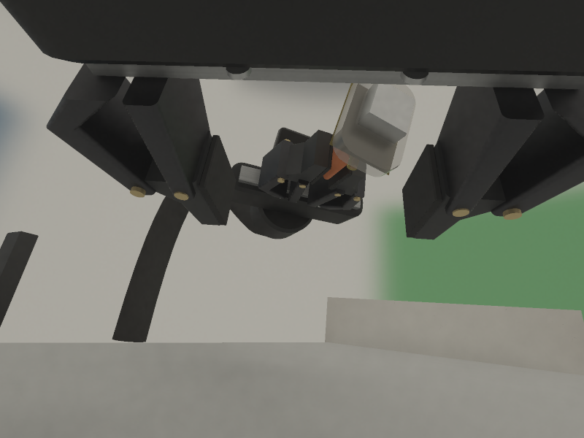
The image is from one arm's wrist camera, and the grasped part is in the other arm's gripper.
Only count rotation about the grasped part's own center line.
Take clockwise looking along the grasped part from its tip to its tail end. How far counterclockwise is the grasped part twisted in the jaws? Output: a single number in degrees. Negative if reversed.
-12
